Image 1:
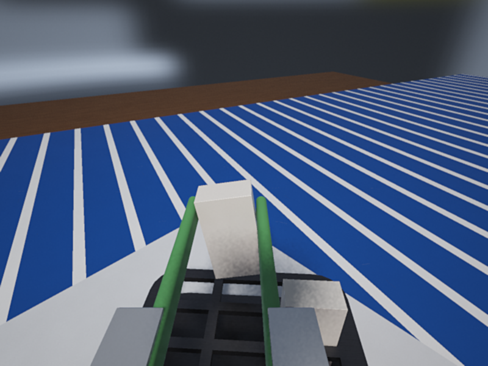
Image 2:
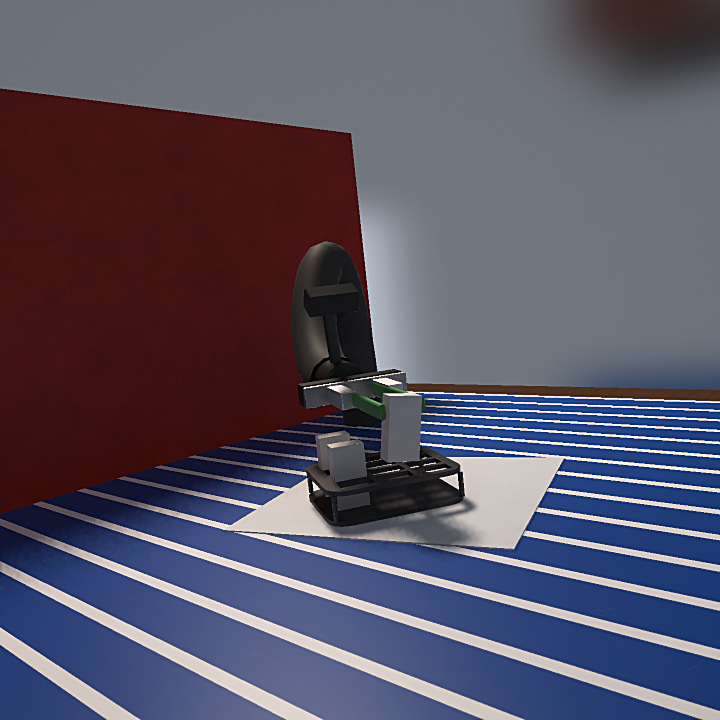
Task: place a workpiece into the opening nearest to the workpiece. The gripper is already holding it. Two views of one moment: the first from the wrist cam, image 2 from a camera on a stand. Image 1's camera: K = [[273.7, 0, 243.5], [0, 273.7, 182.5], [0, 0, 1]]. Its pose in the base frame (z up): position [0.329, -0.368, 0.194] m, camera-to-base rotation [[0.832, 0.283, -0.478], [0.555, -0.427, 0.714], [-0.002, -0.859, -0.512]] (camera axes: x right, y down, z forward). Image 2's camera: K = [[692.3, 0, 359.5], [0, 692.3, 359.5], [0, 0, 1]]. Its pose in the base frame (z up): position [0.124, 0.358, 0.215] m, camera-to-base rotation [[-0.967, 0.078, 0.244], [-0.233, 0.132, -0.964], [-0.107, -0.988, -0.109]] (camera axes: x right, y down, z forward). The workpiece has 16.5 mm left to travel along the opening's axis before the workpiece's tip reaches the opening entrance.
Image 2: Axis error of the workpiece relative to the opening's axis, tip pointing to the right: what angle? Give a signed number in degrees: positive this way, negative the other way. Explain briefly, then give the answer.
Tip at (399, 459)
50 mm back along its center line: (401, 406)
If it were straight, that would be at (394, 407)
The difference has a component of 7.6 px to the right
At about 1.08 px/mm, that's 7.6 / 1.08 = 7.0 mm
Its rear end leans asin(7.0 / 50) = 8° that way, so its tip points to the left
Answer: -8

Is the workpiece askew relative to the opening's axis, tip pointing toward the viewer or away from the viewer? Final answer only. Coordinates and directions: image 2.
Toward

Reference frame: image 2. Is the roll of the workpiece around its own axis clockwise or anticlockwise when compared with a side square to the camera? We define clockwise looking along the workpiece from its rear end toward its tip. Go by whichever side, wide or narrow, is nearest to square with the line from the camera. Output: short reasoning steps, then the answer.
Across its tip, its midline runs from (383, 460) to (415, 458)
Square to the camera, that would run from (382, 458) to (416, 460)
So it's rolled about 24° anticlockwise
Answer: Anticlockwise

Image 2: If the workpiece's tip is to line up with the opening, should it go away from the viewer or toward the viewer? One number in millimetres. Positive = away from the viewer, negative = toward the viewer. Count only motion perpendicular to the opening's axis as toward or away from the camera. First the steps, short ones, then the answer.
Image 2: tip at (399, 459), opening at (395, 475)
Image 1: tip at (240, 266), opening at (245, 291)
Let g be the gap along the axis, d the offset away from image 2's camera, and s the offset to the right in image 2
s ≈ 5.9 mm
In image 2 it looks 14.3 mm out along the axis: 0.96 g + 0.28 d = 14.3
In image 1 it looks 15.9 mm out along the axis: 0.61 g - 0.74 d + 0.29 s = 15.9
Solving: g = 16.5 mm, d = -5.6 mm
Answer: 5.6

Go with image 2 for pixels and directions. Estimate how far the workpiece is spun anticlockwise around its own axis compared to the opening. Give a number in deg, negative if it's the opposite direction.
3

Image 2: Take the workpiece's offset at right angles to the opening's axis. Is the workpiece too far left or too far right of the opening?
right

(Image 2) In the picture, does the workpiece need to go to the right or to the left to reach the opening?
It needs to go to the left.

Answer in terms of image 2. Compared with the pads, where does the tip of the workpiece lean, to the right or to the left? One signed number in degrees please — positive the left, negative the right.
8

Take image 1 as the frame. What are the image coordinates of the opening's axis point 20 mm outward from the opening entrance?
(245, 271)

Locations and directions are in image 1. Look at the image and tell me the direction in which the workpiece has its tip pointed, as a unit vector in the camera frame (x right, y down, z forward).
[0.15, 0.86, 0.49]

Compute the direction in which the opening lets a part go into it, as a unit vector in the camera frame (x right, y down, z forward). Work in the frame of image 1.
[0.00, 0.86, 0.51]

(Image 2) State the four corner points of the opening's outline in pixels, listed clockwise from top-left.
(375, 476), (407, 470), (414, 474), (382, 481)

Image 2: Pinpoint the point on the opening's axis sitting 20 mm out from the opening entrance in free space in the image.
(392, 455)

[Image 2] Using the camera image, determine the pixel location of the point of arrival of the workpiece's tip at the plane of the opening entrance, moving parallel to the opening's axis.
(401, 476)

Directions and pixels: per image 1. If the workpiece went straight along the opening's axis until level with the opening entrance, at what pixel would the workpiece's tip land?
(240, 282)

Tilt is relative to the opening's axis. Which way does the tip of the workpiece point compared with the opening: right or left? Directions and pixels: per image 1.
Right

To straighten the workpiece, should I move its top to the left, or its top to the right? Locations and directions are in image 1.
Top to the right
